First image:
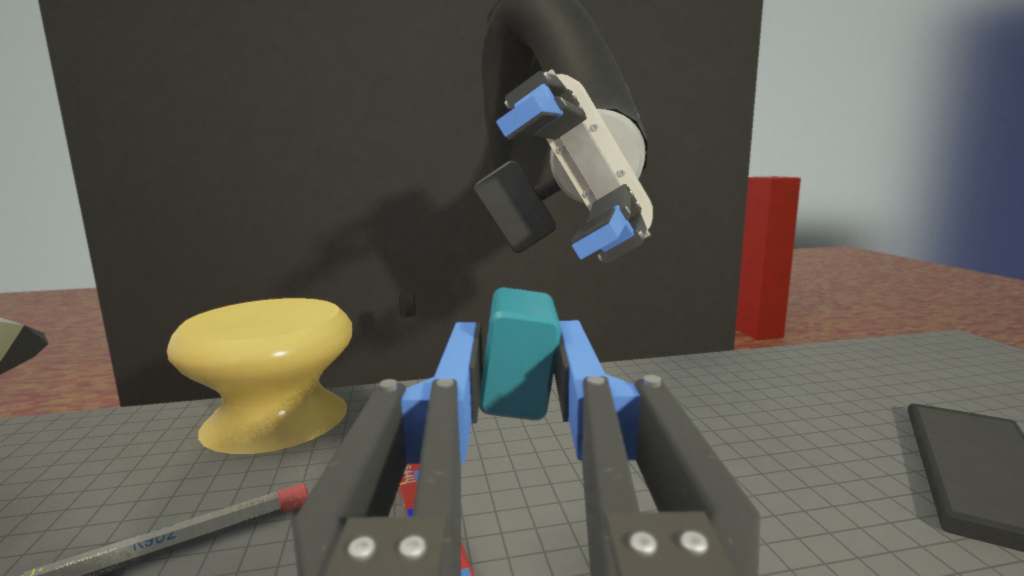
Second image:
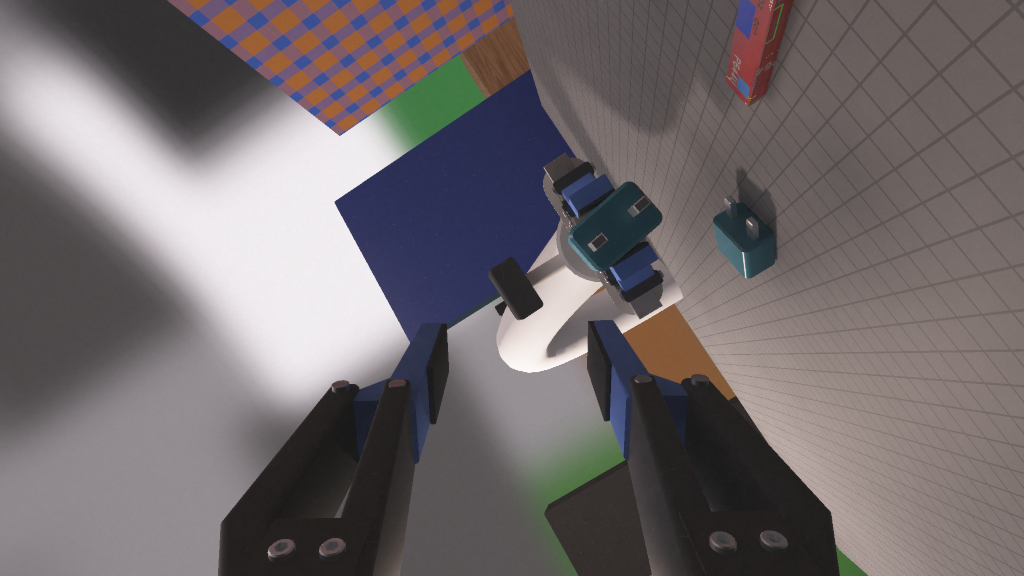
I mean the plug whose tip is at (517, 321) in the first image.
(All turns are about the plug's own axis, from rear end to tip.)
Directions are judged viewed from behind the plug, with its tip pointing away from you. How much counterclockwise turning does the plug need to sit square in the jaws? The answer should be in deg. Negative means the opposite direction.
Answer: +9
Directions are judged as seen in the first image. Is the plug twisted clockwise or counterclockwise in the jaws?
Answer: Clockwise
